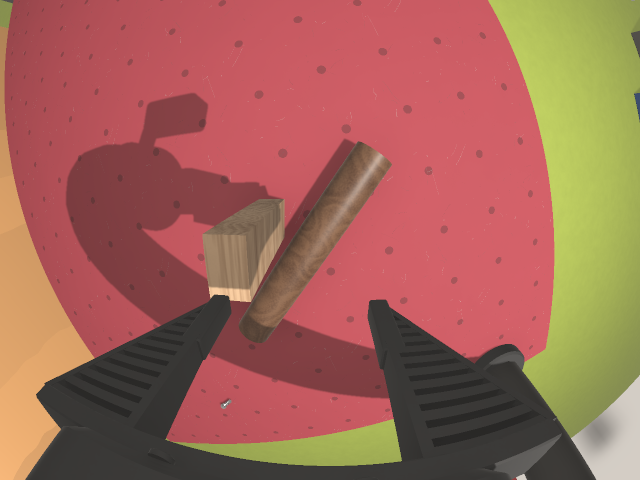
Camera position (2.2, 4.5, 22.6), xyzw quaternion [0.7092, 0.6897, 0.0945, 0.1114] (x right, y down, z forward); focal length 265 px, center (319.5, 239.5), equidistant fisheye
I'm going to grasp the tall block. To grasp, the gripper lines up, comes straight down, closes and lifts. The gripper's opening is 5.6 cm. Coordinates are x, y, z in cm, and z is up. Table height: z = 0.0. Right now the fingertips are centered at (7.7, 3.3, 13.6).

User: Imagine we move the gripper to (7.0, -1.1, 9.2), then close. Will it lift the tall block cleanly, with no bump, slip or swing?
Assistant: Yes

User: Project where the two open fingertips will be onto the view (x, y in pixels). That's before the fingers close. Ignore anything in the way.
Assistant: (185, 253) and (275, 256)

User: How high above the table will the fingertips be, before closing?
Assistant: 9.2 cm

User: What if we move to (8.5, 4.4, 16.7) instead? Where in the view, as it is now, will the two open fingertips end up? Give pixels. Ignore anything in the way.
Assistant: (238, 372) and (411, 374)

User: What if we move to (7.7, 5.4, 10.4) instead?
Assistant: (289, 273) and (397, 274)

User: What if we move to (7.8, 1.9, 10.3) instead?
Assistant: (225, 274) and (331, 277)

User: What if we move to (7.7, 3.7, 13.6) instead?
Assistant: (239, 305) and (377, 308)

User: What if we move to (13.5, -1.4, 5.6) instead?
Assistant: (219, 314) and (287, 319)

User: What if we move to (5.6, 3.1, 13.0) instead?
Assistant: (223, 252) and (363, 255)

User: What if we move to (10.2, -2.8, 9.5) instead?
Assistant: (172, 302) and (251, 309)

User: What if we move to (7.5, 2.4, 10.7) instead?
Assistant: (231, 272) and (341, 275)
